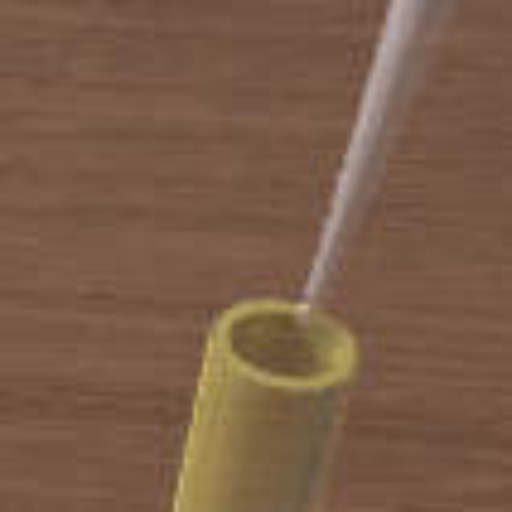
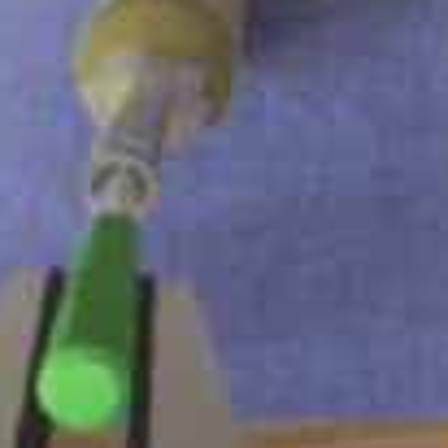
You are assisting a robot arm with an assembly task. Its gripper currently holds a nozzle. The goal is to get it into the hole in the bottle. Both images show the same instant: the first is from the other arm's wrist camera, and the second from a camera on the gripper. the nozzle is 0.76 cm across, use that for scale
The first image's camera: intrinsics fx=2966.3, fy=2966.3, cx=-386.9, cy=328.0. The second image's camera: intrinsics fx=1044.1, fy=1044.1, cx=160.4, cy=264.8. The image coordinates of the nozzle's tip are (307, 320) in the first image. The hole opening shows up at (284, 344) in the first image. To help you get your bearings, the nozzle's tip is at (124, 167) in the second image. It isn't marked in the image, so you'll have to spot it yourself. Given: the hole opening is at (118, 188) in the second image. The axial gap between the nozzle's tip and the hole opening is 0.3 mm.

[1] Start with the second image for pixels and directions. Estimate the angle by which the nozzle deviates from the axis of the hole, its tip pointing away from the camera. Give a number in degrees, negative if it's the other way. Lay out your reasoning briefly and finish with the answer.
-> If it were straight, the nozzle would be seen about 23° from end-on
It's seen about 10° from end-on
Its back end leans 23 - 10 = 13° nearer to the camera, so its tip points further from the camera
Answer: +13

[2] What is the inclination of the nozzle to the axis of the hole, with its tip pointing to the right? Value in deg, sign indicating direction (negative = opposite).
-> -1

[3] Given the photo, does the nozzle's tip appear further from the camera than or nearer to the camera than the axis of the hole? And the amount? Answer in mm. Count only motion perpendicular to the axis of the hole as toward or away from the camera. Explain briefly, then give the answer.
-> The second image: tip at (124, 167), hole at (118, 188)
The first image: tip at (307, 320), hole at (284, 344)
Let g be the gap along the axis, d the offset away from the second image's camera, and s the offset to the right in the second image
s ≈ -0.2 mm
In the second image it looks -3.8 mm out along the axis: 0.41 g + 0.91 d = -3.8
In the first image it looks 2.6 mm out along the axis: 0.81 g - 0.53 d - 0.24 s = 2.6
Solving: g = 0.3 mm, d = -4.3 mm
Answer: nearer, 4.3 mm
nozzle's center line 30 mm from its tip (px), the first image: (413, 30)
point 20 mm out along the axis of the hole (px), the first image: (324, 166)
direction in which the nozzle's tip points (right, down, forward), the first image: [-0.21, 0.86, 0.46]
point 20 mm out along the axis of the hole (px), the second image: (104, 236)
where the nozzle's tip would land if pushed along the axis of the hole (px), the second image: (124, 167)
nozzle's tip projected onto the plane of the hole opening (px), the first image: (306, 323)

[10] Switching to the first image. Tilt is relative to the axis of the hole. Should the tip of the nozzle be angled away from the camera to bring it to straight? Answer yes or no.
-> yes

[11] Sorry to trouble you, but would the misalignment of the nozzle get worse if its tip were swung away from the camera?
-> No

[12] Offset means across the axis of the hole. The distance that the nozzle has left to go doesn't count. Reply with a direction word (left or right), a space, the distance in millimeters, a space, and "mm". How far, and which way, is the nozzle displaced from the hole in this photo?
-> right 1.6 mm

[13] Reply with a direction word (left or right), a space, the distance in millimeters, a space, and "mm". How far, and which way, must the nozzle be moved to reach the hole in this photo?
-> left 1.6 mm
